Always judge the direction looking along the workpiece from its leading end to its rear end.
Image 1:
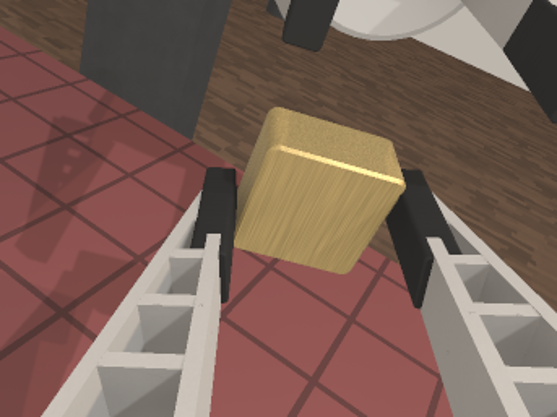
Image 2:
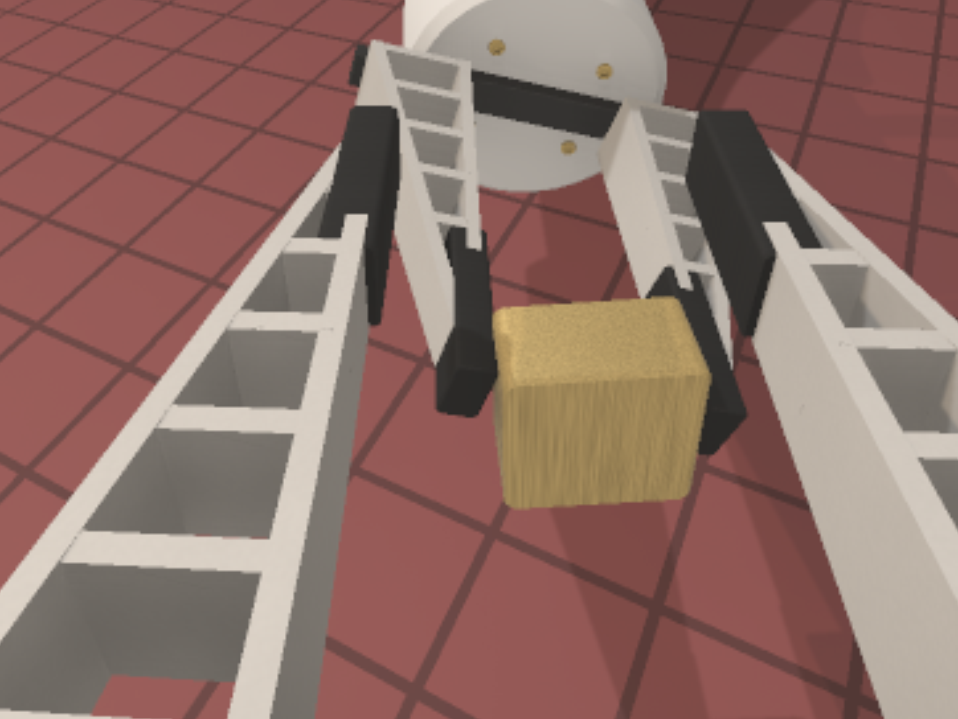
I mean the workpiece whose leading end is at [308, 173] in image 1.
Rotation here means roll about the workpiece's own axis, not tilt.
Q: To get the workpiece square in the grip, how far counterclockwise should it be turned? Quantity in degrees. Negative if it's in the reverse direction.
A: -18

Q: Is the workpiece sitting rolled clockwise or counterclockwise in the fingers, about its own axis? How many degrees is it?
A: counterclockwise, 18°
